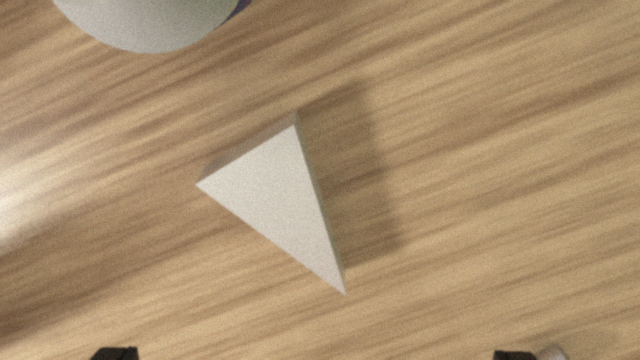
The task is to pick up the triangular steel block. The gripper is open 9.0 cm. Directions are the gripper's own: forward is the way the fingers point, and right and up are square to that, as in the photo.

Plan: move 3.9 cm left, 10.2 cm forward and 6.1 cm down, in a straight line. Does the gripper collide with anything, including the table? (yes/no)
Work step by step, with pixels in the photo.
Path of the gripper's tip: [315, 357] to [235, 302]
Height above the table: 15.5 cm to 5.3 cm
Nothing is in the way.
Answer: no
